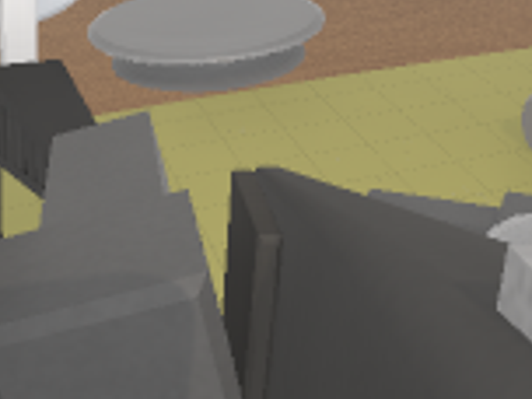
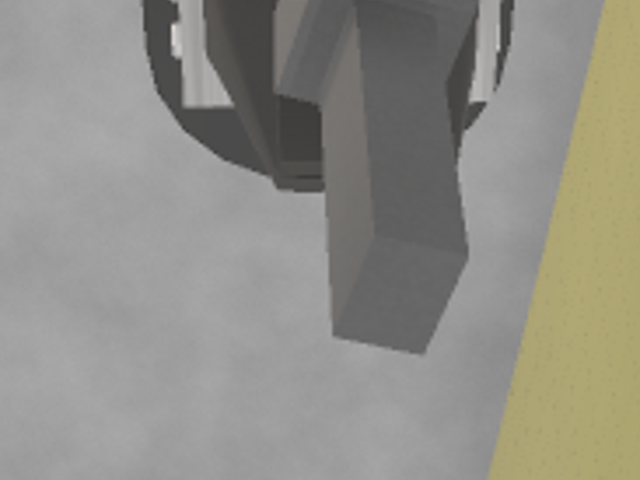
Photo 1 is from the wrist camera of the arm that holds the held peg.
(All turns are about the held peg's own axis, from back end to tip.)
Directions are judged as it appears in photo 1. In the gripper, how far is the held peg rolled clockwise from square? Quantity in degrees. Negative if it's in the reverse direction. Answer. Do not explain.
-17
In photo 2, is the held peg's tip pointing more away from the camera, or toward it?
toward
